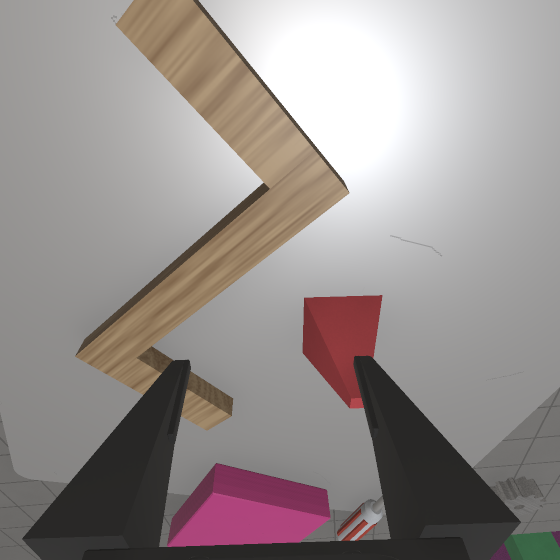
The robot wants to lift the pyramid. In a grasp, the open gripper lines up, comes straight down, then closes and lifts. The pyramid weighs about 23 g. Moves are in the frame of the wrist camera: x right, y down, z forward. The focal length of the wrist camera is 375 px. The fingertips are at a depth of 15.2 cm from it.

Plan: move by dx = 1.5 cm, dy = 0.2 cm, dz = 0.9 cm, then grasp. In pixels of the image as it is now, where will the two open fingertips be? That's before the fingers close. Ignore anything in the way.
(230, 363) and (384, 360)

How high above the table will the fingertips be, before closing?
2.9 cm

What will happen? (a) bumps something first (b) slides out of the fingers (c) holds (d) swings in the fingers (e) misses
c
